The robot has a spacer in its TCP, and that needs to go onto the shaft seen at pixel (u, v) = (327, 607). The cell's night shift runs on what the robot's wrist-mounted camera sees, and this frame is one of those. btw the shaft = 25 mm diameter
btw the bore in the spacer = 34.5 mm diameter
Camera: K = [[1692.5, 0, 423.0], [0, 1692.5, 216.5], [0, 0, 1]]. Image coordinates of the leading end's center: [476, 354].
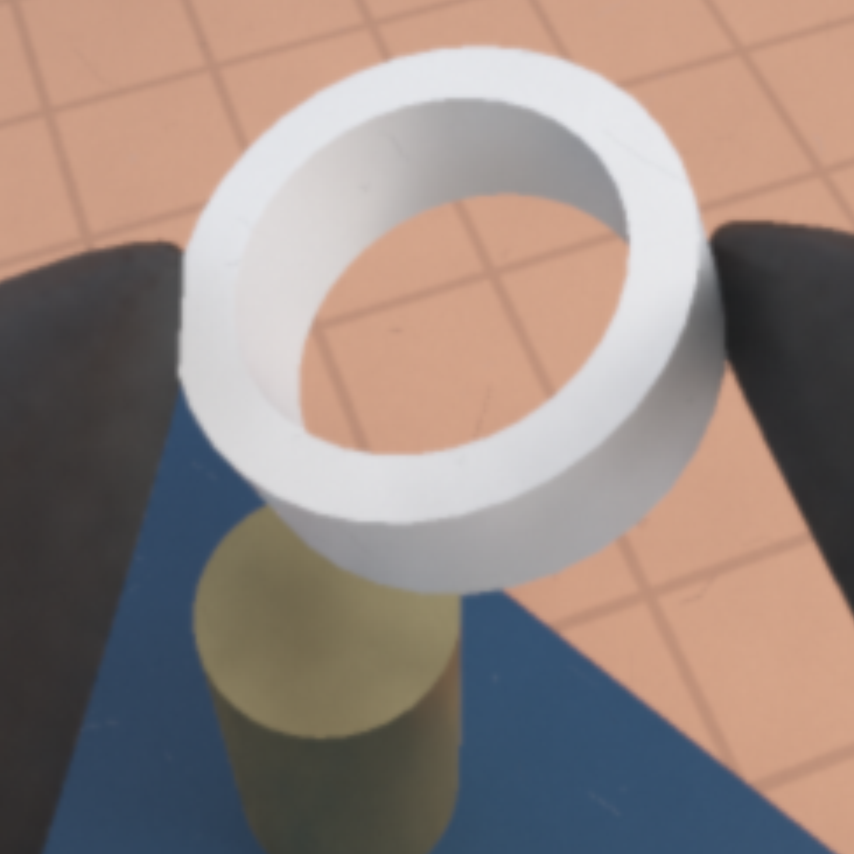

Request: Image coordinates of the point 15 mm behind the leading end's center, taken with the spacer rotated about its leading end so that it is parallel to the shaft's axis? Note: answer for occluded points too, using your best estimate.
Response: [478, 256]

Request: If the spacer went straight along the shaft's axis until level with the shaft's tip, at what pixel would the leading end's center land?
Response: [473, 452]

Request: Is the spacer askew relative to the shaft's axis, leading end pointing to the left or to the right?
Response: right

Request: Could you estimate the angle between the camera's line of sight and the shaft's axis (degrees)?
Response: 25°

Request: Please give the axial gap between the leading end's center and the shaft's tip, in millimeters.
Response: 18 mm

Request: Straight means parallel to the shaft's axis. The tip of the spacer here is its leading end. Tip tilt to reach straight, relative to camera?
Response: 4° toward the camera.

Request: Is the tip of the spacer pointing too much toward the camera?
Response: No

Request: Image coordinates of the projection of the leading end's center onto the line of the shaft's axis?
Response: [315, 517]

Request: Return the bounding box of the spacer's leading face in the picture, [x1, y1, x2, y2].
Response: [243, 147, 727, 595]

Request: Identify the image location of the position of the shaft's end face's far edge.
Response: [325, 489]

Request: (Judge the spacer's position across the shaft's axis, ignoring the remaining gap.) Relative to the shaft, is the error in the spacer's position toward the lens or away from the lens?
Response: Away from the lens

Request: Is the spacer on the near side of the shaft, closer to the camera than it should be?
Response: No

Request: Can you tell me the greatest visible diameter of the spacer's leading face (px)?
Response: 501 px

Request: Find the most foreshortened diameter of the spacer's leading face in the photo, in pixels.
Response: 427 px

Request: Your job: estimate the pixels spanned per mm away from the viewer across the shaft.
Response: 10.0

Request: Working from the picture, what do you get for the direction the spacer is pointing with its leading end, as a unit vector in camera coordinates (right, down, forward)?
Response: [0.29, 0.53, 0.80]
